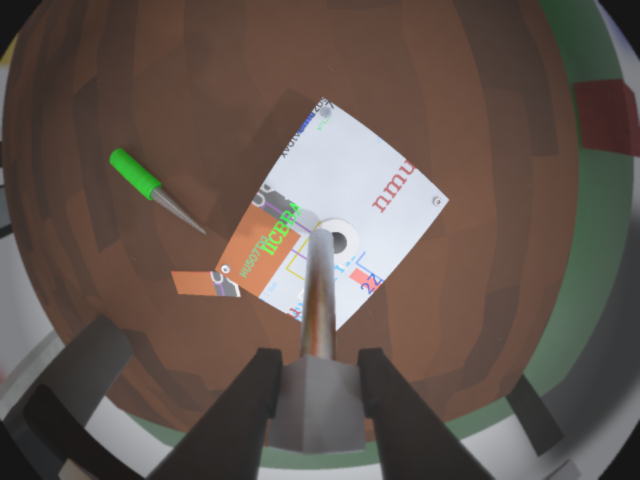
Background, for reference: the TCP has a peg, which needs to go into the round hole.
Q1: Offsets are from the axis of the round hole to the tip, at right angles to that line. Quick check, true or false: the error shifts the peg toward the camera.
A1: True

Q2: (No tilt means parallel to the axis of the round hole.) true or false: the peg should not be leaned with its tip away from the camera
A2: false

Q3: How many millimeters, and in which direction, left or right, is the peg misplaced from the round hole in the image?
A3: 6.6 mm, left

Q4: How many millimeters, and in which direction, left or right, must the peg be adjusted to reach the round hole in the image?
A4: 6.6 mm, right

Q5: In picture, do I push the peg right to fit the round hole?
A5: Yes

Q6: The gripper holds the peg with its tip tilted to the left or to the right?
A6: The tip is tilted to the right.

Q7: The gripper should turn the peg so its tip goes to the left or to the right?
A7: So the tip goes to the left.
